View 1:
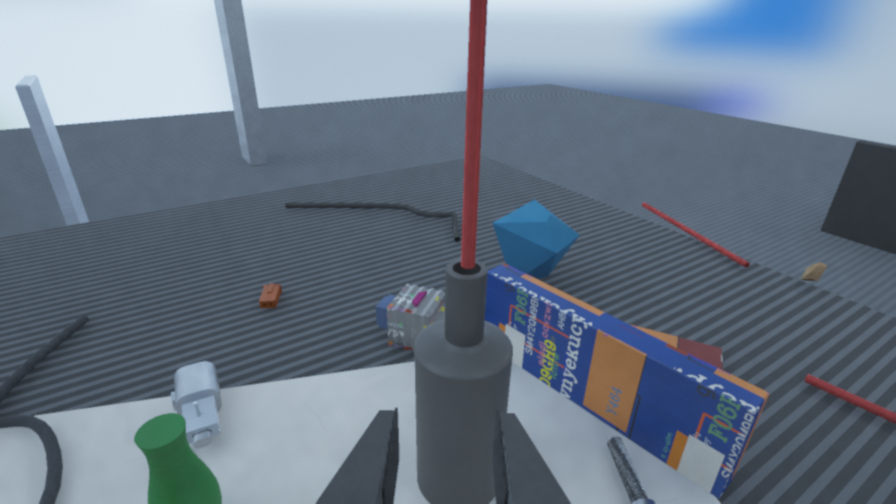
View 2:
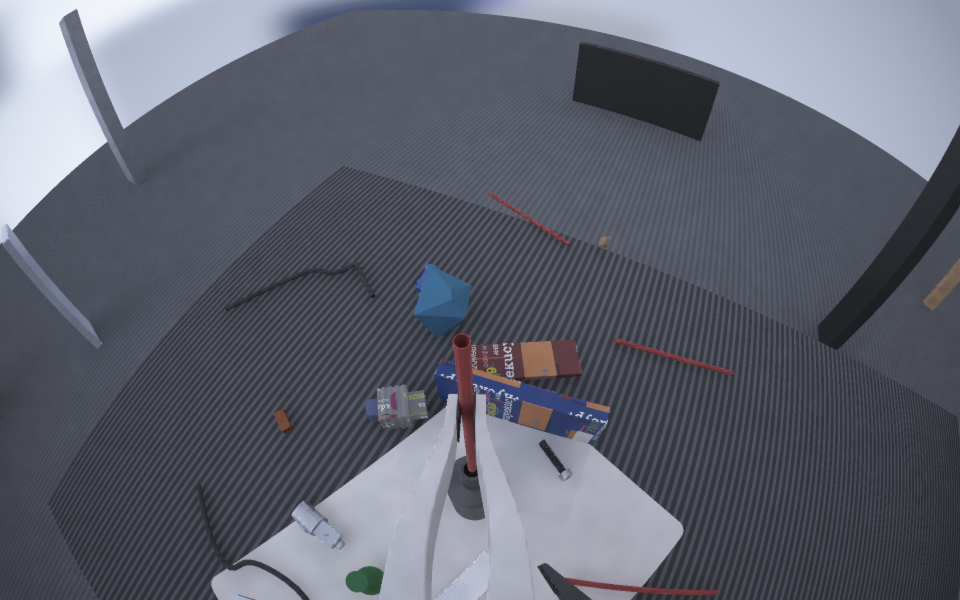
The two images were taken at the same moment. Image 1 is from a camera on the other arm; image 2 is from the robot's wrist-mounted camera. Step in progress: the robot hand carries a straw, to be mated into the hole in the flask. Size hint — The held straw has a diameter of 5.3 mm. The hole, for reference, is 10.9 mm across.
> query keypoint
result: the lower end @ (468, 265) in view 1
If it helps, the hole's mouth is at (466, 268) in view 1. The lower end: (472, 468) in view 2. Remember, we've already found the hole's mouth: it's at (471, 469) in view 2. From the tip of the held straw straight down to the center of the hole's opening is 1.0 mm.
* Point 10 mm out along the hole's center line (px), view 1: (467, 244)
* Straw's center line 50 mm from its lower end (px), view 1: (473, 131)
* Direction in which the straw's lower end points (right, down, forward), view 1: [-0.02, 0.89, 0.45]
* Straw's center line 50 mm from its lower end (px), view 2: (470, 445)
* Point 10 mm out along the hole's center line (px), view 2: (471, 465)
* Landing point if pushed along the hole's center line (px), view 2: (472, 468)
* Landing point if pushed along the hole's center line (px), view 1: (467, 267)
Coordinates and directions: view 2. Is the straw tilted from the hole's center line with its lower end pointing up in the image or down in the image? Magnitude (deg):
0 deg
